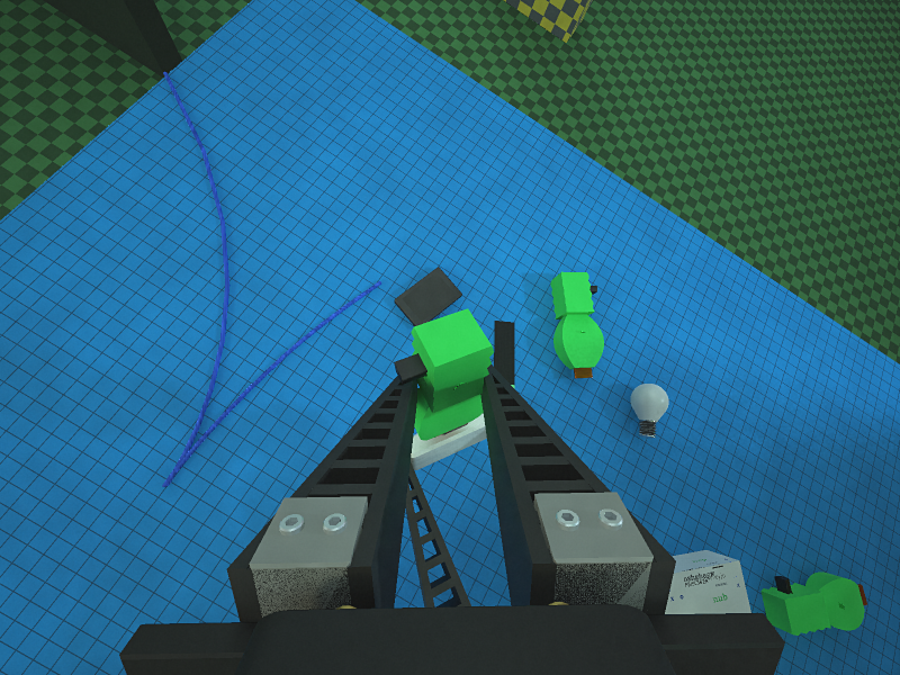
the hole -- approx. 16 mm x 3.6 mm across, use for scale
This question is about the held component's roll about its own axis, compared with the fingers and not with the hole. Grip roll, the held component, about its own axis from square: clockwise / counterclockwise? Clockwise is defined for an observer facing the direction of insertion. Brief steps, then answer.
Across its tip, its midline runs from [432, 436] to [456, 426]
Square in the fingers, that would run from [431, 431] to [457, 431]
So it's rolled about 25° counterclockwise
=> counterclockwise
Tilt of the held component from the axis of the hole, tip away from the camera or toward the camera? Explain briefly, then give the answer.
If it were straight, the held component would be seen about 30° from end-on
It's seen about 24° from end-on
Its back end leans 30 - 24 = 6° toward the camera, so its tip points away from the camera
=> away
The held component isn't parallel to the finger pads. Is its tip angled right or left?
left
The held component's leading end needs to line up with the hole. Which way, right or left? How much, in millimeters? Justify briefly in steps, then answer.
Tip at [444, 431], hole at [454, 427]
Gap along the axis ≈ 0.7 mm
Pushed straight in, it lands at [444, 431]
Its miss has a component of 9.7 px left
Scale that way ≈ 1.94 px/mm
Offset = 9.7 / 1.94 = 5.0 mm
=> right, 5.0 mm
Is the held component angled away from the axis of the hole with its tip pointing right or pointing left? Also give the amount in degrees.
left, 3 degrees
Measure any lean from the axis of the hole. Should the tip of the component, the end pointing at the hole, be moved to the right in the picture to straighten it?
Yes
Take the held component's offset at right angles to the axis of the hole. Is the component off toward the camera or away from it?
toward
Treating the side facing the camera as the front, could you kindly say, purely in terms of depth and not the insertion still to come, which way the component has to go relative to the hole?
Toward the back
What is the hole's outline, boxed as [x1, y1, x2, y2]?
[438, 418, 469, 436]
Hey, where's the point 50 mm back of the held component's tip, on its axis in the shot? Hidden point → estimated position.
[448, 382]
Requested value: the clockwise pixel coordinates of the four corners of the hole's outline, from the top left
[438, 430], [466, 418], [469, 423], [441, 436]
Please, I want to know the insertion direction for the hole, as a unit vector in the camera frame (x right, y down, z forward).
[0.01, 0.67, 0.74]
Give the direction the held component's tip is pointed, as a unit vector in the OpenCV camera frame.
[-0.04, 0.59, 0.81]
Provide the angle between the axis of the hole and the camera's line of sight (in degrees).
30 degrees
